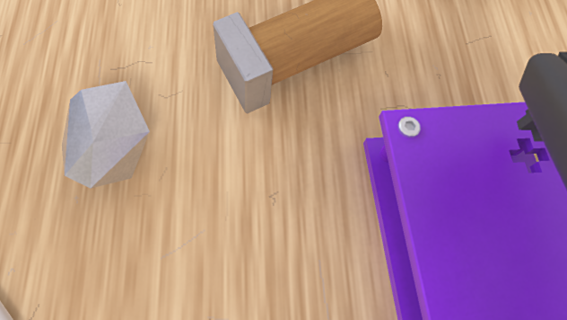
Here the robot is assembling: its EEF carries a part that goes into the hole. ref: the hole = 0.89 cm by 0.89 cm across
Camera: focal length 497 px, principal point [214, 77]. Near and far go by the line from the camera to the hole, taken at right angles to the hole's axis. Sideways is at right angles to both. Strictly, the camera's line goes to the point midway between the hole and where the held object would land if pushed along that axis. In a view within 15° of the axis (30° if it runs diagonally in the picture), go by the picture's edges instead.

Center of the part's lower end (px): [533, 126]
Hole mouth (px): [529, 155]
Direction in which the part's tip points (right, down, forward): [0.01, 0.47, 0.88]
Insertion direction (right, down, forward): [0.06, 0.47, 0.88]
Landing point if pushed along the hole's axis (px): [518, 137]
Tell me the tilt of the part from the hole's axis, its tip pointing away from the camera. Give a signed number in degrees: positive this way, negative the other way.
-2
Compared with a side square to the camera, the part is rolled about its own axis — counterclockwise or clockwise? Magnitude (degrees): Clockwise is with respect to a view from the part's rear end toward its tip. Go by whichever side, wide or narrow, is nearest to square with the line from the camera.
Clockwise, 33 degrees
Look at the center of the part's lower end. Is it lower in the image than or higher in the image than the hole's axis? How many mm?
Higher, 4.6 mm
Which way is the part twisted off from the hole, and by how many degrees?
Clockwise, 4°
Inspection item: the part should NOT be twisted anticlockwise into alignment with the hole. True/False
False
